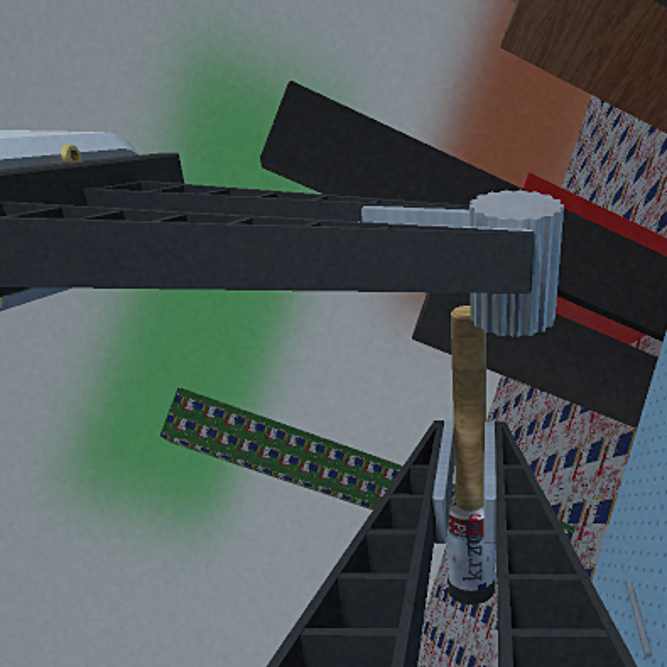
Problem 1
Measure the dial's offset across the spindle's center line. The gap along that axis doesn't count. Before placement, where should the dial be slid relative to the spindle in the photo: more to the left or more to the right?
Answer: It should be slid more to the left.
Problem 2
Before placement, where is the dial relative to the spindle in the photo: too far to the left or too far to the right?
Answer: It's too far to the right.
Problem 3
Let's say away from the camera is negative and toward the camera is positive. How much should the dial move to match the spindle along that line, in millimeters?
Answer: -7.6 mm
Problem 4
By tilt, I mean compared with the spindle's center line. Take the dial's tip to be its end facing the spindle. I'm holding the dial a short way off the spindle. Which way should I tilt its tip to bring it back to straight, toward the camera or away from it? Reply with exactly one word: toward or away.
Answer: toward
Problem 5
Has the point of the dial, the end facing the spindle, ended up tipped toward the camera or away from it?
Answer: Away from it
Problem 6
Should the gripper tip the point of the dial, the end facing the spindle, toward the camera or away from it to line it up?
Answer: Toward the camera
